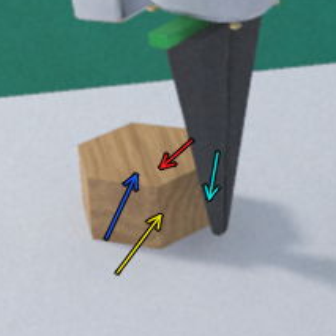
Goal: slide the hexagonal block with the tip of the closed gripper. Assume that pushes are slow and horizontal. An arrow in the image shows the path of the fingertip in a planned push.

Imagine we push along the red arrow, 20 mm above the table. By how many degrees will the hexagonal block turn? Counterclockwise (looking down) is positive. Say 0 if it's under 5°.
0
